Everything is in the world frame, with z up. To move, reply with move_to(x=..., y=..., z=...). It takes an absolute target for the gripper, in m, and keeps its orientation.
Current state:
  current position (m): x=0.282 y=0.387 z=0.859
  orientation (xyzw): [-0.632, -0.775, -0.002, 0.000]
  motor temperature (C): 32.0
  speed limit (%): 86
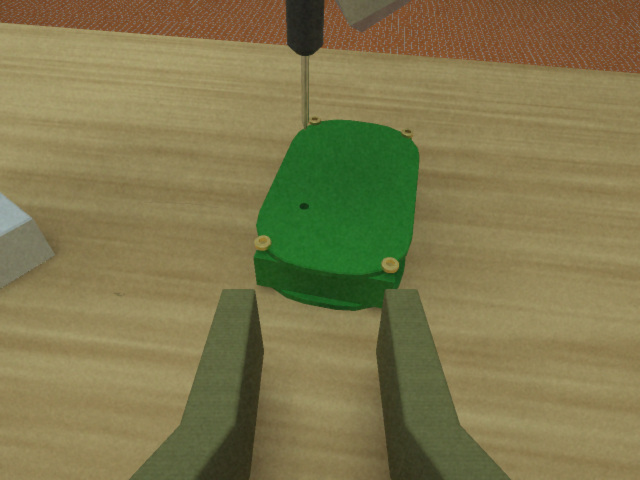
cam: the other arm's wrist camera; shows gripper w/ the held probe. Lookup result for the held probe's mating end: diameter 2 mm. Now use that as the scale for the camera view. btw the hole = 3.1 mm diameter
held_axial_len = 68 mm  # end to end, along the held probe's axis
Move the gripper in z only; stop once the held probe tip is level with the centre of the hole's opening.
move_to(x=0.282, y=0.387, z=0.833)

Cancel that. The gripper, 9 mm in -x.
move_to(x=0.273, y=0.387, z=0.859)
